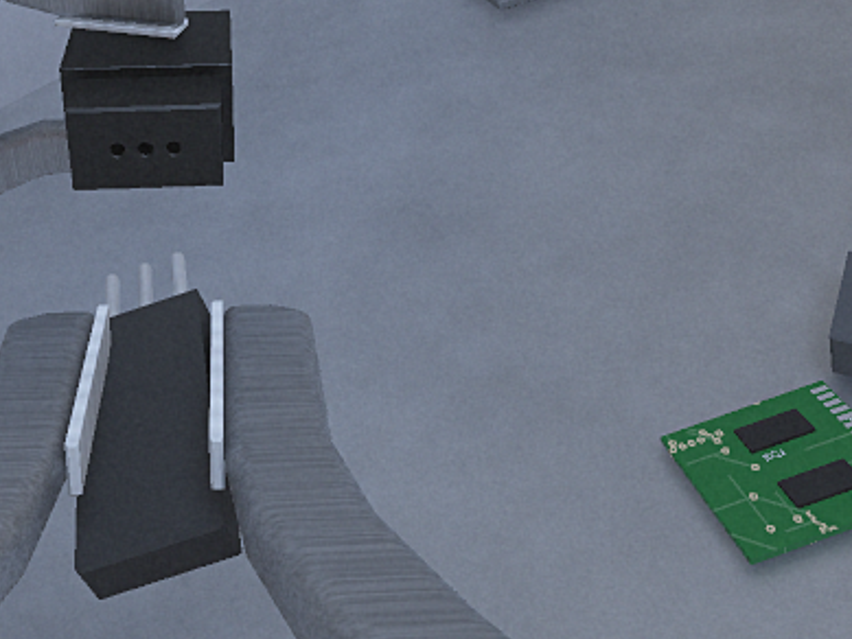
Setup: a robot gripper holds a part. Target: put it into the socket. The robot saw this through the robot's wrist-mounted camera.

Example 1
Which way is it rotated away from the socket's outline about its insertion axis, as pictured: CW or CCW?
CCW
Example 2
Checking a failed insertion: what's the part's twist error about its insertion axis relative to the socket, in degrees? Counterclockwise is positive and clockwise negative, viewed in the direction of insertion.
18°
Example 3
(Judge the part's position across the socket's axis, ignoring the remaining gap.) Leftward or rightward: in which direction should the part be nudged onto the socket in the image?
Leftward
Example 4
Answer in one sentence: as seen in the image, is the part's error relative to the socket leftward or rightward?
Its error is rightward.
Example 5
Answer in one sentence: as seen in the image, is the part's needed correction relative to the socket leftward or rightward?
Its needed correction is leftward.
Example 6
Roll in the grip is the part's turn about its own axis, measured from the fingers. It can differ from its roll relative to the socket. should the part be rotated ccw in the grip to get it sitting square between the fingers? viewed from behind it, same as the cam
no
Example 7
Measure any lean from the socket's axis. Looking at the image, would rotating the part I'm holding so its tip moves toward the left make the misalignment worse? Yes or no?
Yes
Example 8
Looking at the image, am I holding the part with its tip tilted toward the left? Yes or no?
Yes
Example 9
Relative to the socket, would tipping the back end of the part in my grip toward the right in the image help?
No
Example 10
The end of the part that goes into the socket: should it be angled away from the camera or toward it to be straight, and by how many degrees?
Away from the camera, 5°
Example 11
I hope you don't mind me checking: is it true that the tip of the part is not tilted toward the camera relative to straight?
No
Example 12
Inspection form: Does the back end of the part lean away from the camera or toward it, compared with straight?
The back end leans 5° away from the camera.
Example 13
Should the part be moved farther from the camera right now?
Yes
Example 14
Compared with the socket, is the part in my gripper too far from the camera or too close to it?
It's too close to the camera.
